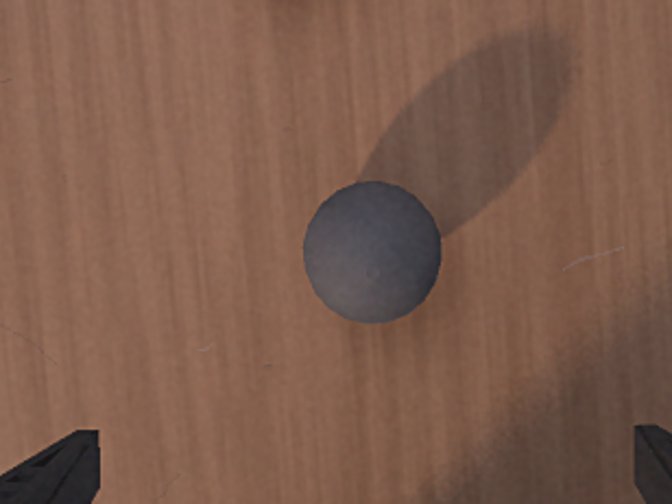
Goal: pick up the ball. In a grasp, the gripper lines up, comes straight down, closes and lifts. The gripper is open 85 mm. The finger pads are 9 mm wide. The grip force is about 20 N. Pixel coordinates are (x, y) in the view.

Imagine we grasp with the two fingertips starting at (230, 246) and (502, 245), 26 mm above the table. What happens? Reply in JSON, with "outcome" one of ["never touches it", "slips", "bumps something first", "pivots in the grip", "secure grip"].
{"outcome": "secure grip"}
